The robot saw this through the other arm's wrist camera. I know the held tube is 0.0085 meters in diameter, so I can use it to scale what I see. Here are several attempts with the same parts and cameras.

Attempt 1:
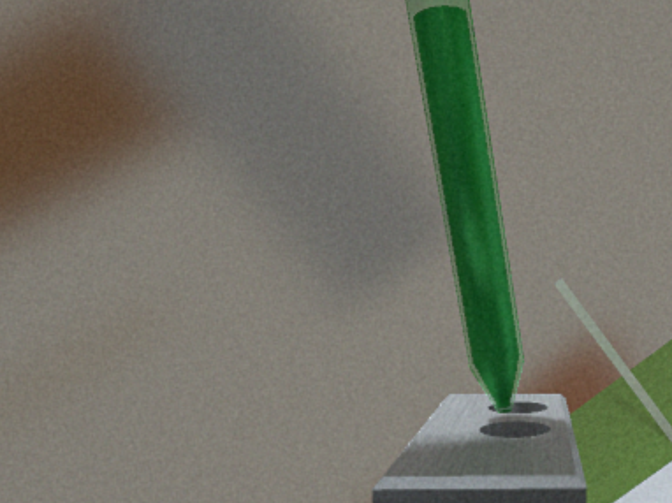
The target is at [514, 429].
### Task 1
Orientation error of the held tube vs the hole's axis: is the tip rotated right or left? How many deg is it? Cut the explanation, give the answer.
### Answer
right, 8°
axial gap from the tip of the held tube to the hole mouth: 1.2 mm

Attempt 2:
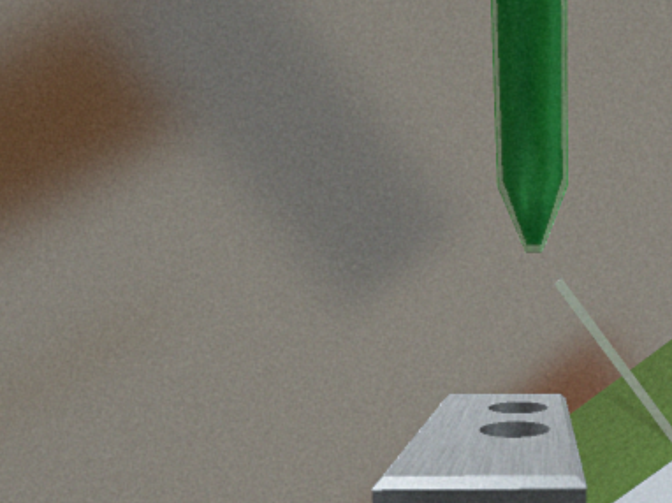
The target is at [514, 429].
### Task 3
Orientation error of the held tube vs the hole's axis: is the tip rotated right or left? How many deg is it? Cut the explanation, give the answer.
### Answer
right, 1°
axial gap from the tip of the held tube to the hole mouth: 24.7 mm

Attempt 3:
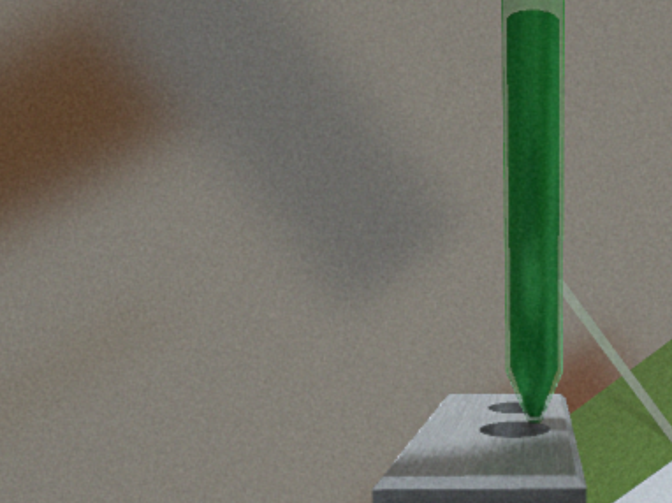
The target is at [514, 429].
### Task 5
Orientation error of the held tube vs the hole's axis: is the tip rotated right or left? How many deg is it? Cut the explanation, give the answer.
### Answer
0°
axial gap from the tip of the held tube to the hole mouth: 0.2 mm

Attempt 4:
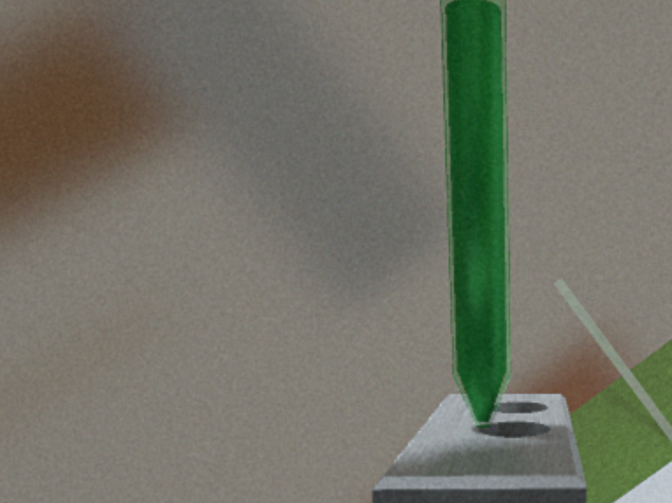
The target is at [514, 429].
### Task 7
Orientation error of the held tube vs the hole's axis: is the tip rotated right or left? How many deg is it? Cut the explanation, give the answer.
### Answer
0°
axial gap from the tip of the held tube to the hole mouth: 0.2 mm

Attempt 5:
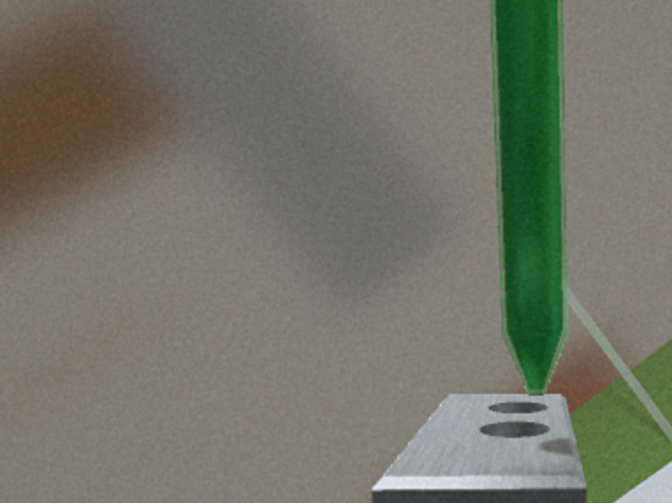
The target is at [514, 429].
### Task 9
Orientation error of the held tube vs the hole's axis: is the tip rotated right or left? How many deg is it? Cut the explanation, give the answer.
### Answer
right, 1°
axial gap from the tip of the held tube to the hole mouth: 6.6 mm

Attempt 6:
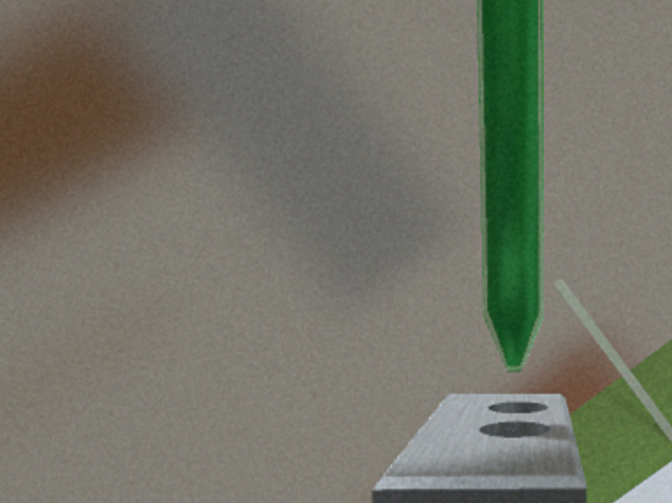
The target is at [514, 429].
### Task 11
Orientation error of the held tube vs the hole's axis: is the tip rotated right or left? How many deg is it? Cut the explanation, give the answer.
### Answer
0°
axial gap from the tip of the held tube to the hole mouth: 8.5 mm

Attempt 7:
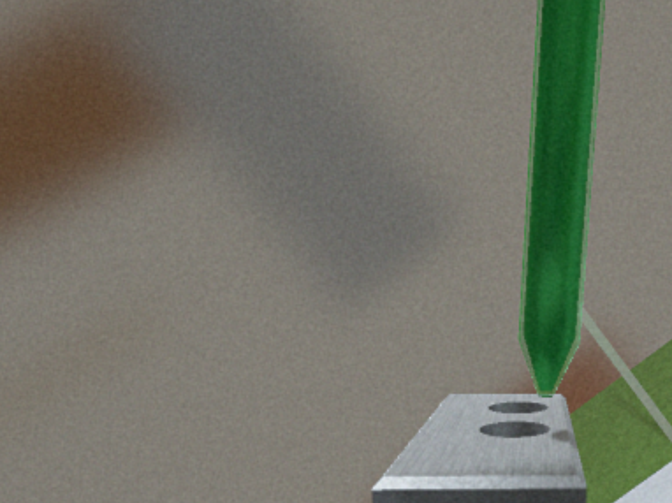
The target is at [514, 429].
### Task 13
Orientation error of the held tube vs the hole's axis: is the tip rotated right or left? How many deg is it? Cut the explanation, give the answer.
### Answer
left, 4°
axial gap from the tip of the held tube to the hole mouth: 5.4 mm

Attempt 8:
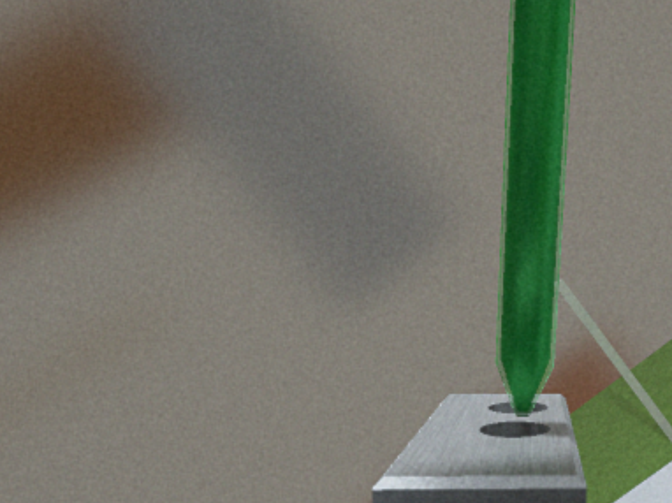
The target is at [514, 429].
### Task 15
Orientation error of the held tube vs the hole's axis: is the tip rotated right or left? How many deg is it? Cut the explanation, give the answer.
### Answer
left, 3°
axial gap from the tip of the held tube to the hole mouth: 1.8 mm
